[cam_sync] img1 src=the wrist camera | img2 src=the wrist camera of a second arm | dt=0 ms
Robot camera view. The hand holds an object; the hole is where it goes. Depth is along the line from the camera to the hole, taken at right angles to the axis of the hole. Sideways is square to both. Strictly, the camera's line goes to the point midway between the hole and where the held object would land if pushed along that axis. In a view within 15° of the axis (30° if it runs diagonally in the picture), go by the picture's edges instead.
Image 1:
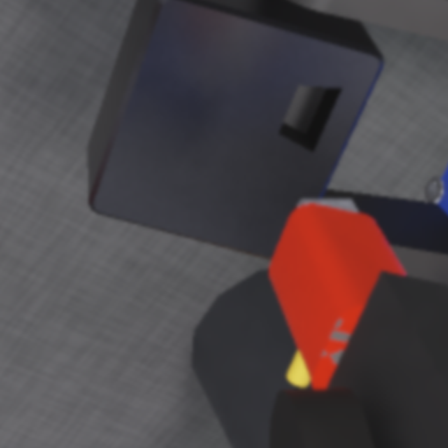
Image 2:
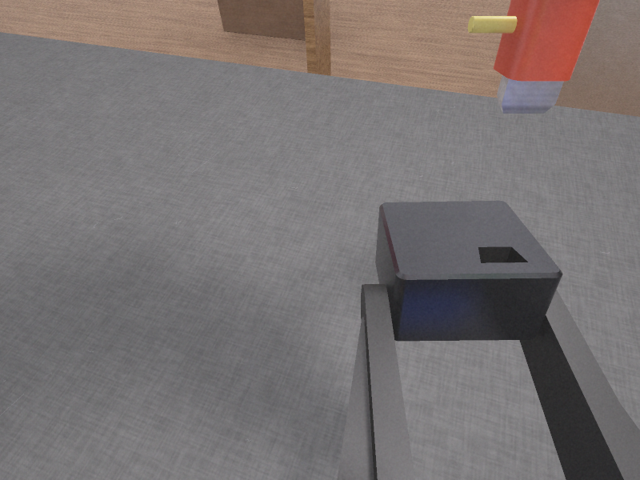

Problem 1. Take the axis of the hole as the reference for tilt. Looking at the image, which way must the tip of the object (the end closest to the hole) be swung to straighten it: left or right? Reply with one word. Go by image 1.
right
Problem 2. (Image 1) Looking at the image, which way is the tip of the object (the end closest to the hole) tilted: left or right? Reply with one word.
left
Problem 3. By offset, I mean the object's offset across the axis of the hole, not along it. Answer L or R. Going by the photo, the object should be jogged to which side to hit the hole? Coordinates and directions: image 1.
R
